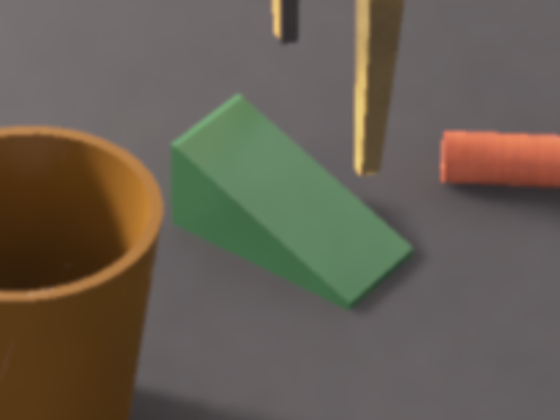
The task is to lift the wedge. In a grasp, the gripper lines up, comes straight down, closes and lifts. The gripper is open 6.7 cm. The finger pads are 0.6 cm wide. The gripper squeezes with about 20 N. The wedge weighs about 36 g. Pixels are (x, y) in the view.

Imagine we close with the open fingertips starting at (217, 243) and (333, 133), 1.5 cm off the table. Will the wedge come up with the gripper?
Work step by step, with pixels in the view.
Way in: clear.
The fingers overlap it by 0.7 cm from their tips.
Width at the pads: 3.3 cm
Once gripped, the pads press on it head-on.
Weight: about 36 g
Center of mass: (267, 200), 0.2 cm horizontally from the middle of where it's gripped
The pads can hold that.
Answer: Yes.
